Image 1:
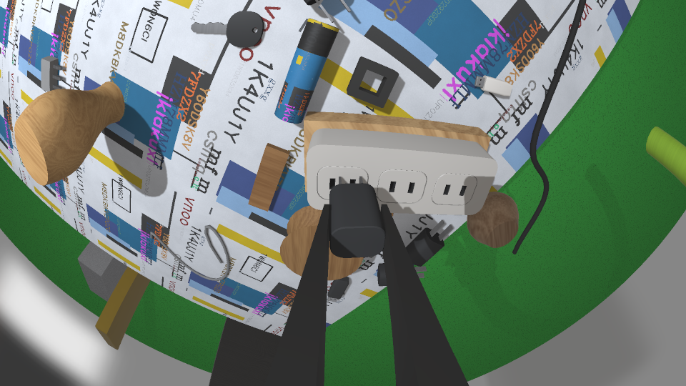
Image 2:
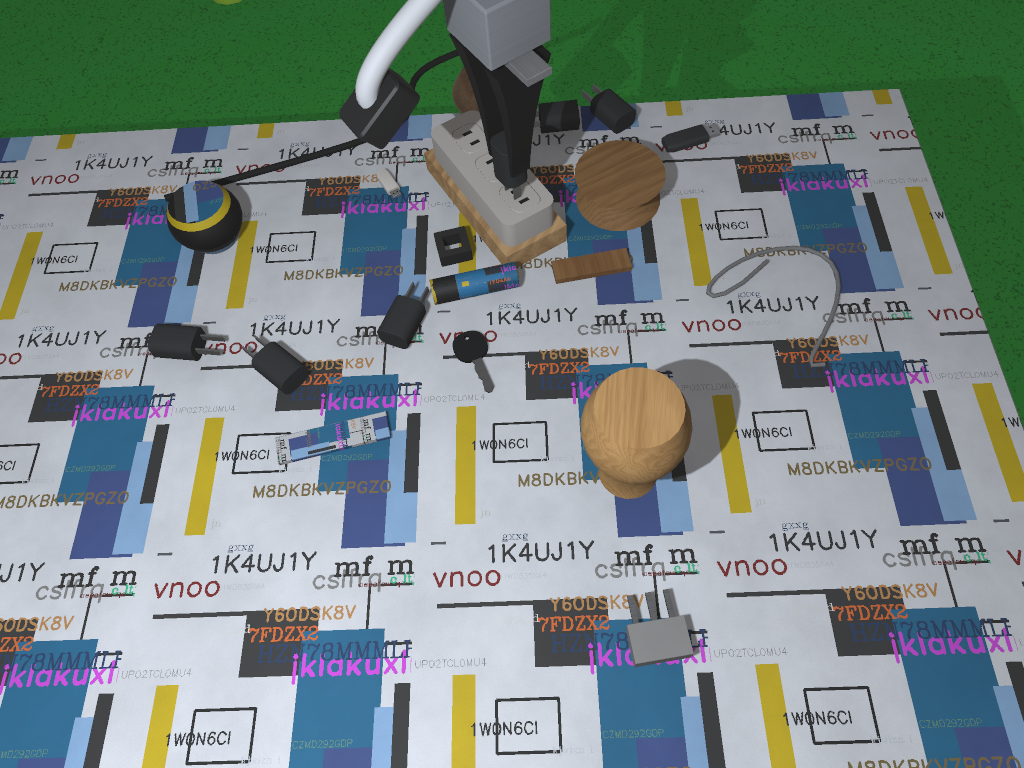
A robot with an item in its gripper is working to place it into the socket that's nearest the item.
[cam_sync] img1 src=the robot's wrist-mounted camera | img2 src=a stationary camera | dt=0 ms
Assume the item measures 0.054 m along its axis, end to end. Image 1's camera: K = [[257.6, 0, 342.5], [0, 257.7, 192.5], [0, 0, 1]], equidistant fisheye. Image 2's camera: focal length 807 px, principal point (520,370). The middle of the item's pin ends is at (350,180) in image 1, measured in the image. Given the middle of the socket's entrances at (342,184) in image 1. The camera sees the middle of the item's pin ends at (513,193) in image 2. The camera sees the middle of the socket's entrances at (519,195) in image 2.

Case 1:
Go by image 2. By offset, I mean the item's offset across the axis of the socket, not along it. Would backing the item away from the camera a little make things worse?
Yes
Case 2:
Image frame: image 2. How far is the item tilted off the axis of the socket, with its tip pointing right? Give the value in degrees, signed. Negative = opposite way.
+1
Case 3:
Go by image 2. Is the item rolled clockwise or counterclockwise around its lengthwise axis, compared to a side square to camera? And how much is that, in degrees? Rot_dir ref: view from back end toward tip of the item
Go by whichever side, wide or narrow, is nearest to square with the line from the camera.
counterclockwise, 30°
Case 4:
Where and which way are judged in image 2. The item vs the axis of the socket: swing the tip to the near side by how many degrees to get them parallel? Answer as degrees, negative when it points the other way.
-2
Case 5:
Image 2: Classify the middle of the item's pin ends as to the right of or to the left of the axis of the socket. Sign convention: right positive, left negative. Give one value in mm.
-5.3
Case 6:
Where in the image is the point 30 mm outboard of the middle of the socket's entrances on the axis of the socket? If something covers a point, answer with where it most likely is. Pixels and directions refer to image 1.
(342,215)
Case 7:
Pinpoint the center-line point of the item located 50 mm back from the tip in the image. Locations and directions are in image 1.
(357,237)
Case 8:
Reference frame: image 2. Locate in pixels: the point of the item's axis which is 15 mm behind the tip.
(511,180)
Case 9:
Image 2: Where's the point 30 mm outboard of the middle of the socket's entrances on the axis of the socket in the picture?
(517,169)
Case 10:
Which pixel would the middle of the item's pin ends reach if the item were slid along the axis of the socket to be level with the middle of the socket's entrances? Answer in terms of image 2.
(513,193)
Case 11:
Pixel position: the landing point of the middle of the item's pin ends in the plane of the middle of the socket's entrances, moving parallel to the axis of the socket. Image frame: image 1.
(350,180)
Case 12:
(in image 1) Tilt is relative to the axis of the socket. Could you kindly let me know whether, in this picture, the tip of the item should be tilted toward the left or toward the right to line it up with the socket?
The tip should be tilted toward the right.
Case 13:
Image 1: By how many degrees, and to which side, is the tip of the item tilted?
2° to the left
